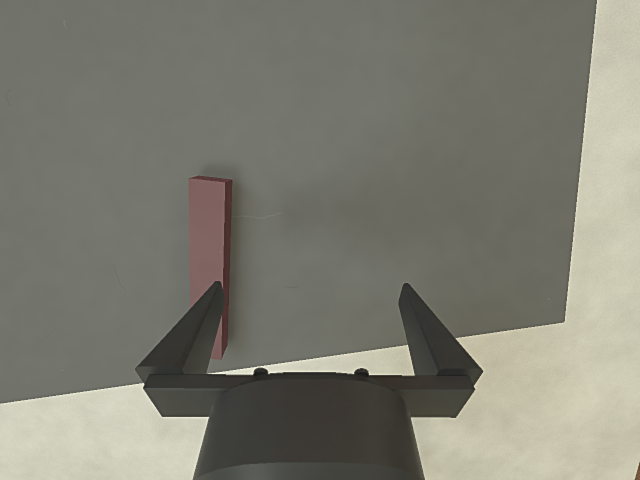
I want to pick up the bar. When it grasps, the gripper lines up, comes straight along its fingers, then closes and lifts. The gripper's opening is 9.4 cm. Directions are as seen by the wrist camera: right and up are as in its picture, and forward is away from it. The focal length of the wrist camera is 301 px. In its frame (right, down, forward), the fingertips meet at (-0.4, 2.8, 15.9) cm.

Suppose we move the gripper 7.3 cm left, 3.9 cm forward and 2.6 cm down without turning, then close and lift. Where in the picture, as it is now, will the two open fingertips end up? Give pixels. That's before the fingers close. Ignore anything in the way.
(131, 320) and (274, 321)

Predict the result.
The fingers miss it, and close on air.

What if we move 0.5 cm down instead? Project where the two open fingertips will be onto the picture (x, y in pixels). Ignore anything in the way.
(223, 299) and (400, 301)

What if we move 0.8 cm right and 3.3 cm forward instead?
(252, 282) and (399, 284)
